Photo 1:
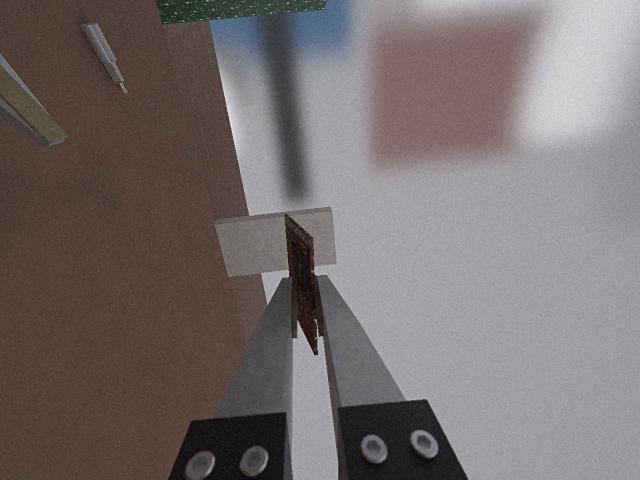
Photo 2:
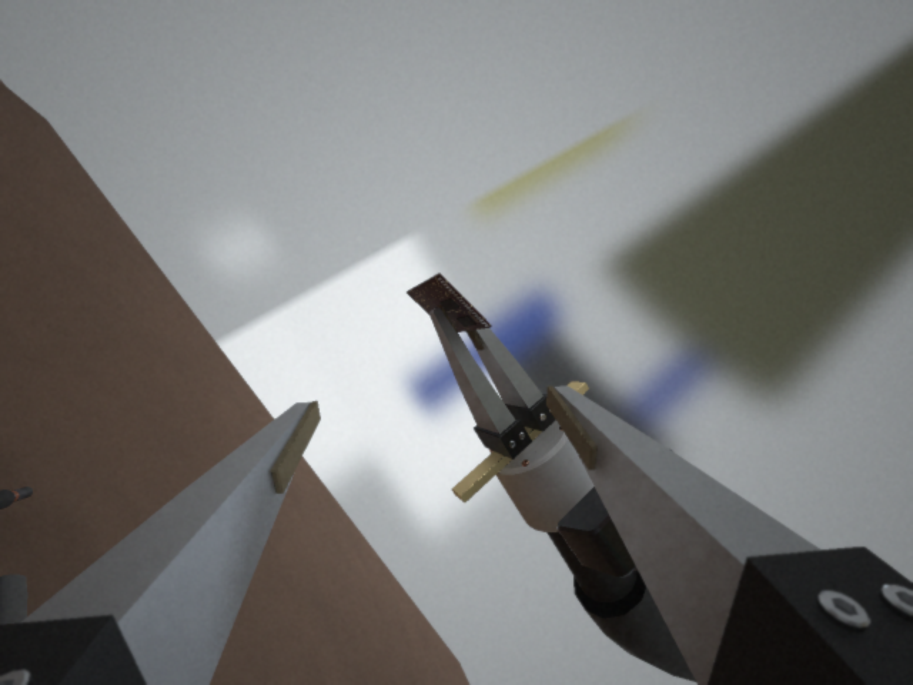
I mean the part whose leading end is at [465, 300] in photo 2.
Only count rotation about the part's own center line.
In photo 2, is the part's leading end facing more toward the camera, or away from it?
Toward
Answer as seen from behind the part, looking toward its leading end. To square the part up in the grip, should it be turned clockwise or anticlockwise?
Anticlockwise
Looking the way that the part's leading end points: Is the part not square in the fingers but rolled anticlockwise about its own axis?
No
